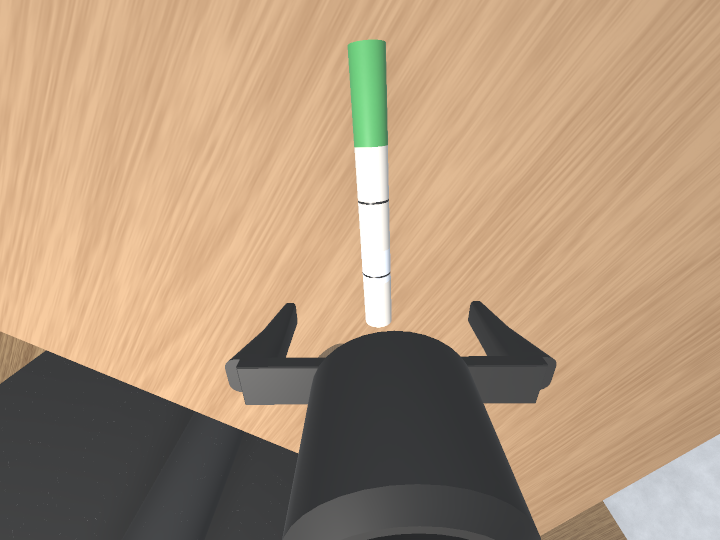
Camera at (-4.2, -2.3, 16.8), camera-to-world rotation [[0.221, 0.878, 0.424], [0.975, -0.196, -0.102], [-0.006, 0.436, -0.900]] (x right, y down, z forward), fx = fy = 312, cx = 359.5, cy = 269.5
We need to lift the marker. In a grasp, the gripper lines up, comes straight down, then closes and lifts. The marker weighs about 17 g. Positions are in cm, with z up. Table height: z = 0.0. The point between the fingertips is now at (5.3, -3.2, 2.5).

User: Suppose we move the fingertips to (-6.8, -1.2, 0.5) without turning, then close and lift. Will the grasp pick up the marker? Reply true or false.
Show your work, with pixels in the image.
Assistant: Open fingertips: (264, 48) and (483, 43)
Their height above the table: 0.5 cm
Way in: clear.
The fingers overlap it by 1.1 cm from their tips.
Width at the pads: 1.5 cm
Once gripped, the pads press on it head-on.
Weight: about 17 g
Center of mass: (373, 207), 6.7 cm horizontally from the middle of where it's gripped
The pads can hold that.
Answer: true

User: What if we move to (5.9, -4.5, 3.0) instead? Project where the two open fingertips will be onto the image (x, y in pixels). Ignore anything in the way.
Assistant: (276, 331) and (449, 329)

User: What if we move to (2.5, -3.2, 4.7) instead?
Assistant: (267, 288) and (479, 286)

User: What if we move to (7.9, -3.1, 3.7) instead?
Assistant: (310, 363) and (482, 362)
